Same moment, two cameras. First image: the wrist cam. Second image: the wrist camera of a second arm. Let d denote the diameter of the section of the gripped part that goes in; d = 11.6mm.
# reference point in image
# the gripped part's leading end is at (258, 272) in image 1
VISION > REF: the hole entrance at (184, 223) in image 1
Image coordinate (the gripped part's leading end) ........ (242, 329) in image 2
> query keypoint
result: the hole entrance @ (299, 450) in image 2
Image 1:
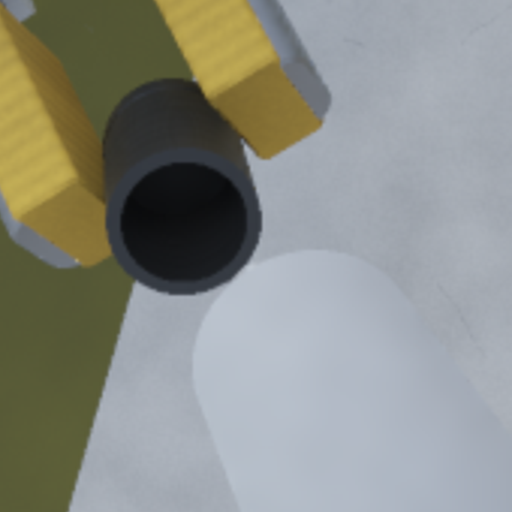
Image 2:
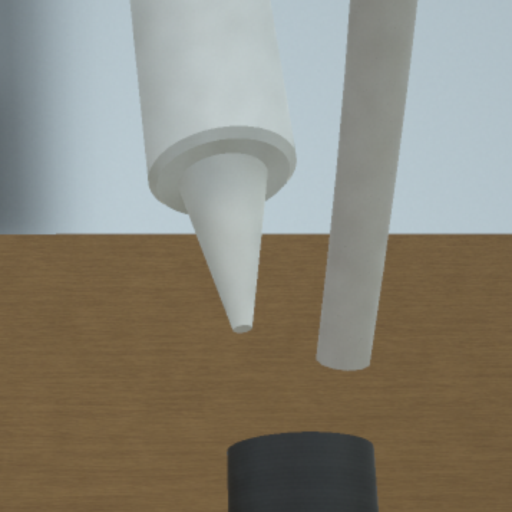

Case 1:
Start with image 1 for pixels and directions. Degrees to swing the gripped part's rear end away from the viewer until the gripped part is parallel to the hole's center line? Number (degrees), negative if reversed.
1
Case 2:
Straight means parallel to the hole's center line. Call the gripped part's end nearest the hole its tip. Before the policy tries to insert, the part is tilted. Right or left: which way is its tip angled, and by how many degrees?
Left, 5 degrees
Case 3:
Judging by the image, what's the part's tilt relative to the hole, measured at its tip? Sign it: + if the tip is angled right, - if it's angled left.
-5°
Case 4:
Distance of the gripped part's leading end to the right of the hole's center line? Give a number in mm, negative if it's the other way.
6.2
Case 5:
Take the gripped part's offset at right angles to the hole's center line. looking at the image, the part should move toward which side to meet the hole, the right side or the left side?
the left side
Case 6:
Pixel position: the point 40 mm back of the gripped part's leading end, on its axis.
(359, 455)
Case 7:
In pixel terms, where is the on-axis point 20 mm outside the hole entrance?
(196, 297)
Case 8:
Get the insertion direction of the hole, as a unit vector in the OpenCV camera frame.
[-0.05, -0.43, 0.90]
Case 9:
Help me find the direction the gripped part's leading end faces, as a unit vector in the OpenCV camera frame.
[-0.14, -0.40, 0.91]
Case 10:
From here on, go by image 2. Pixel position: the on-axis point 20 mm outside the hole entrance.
(291, 287)
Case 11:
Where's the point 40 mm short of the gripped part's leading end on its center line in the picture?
(206, 58)
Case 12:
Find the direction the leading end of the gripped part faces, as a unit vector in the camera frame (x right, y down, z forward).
[0.08, 0.95, -0.30]
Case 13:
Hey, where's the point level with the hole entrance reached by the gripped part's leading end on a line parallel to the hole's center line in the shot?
(246, 455)
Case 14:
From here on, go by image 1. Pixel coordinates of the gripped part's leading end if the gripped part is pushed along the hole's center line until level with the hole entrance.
(243, 215)
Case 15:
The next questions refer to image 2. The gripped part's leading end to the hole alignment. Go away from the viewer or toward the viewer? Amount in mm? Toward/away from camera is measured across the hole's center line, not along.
toward, 1.6 mm
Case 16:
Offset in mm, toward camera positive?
-1.6 mm
